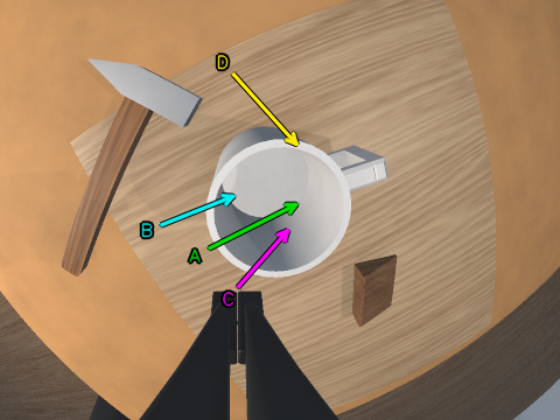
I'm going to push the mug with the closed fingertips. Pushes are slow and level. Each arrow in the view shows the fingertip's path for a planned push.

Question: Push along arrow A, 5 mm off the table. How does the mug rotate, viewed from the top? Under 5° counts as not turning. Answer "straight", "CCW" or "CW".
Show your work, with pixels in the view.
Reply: The push goes from (209, 248) to (296, 204).
In the view, it goes mostly right.
The center of mass is at (280, 184). Projected to the push's height, it's at (274, 173).
The push's line passes below the center of mass.
Pushing right, below the center of mass, turns it counterclockwise.
Answer: CCW
